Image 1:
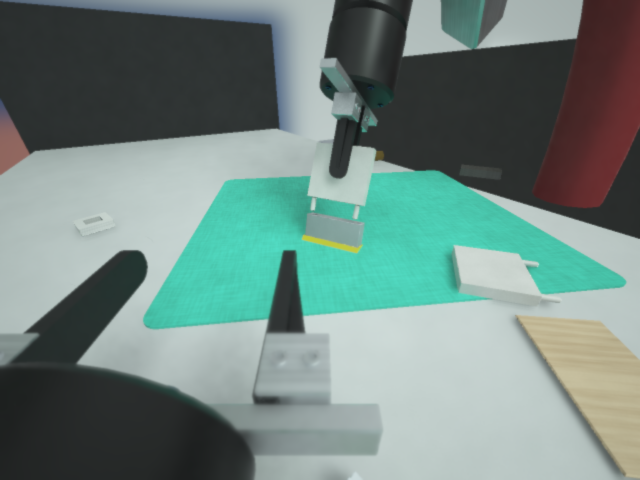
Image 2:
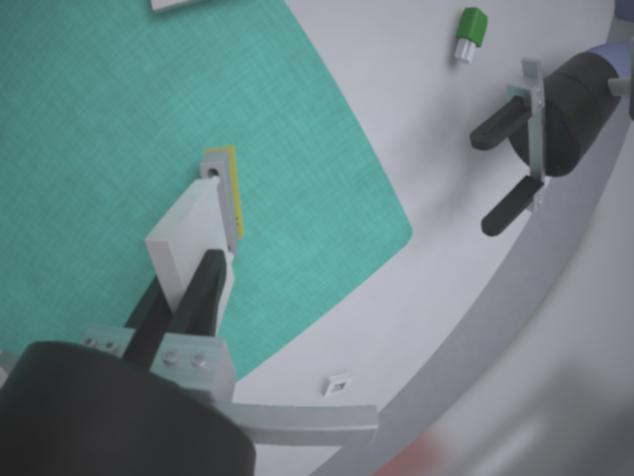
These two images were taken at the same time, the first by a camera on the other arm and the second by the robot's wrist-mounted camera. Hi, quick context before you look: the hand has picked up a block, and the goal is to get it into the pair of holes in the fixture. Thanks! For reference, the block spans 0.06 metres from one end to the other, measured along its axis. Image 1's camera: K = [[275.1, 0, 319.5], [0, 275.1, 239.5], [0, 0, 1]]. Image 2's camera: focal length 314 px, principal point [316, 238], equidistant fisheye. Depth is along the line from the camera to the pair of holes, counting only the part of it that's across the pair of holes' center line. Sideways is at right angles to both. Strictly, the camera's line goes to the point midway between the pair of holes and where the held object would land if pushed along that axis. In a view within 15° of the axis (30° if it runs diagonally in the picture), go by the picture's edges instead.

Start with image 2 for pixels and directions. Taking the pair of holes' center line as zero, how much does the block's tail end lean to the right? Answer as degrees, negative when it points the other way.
-9

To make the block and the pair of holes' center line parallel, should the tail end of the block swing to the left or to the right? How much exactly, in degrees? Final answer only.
Right, 9 degrees

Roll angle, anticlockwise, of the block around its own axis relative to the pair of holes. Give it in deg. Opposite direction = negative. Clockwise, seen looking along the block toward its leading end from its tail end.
1

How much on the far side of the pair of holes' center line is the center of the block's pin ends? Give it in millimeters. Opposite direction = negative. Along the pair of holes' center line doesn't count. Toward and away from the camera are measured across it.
1.0

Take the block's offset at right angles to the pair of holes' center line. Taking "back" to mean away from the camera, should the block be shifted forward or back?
forward

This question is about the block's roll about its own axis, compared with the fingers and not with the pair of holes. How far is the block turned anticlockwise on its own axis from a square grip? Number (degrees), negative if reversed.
1
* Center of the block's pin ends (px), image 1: [332, 214]
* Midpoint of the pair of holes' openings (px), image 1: [335, 218]
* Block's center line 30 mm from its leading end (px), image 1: [339, 181]
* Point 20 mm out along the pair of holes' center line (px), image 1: [338, 196]
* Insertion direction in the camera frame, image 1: [-0.11, 0.95, 0.28]
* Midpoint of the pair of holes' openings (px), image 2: [218, 213]
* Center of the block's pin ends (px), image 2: [222, 219]
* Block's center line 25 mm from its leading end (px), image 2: [208, 248]
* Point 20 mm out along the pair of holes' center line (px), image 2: [213, 235]
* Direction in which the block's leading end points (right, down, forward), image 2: [0.00, -0.52, 0.85]
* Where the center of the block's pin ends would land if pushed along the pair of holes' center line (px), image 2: [223, 216]
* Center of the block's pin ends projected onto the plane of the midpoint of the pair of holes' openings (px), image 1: [332, 218]

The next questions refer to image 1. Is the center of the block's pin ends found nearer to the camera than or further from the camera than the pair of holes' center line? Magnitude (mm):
Nearer, 1.4 mm

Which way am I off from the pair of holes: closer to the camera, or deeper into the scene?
Closer to the camera.
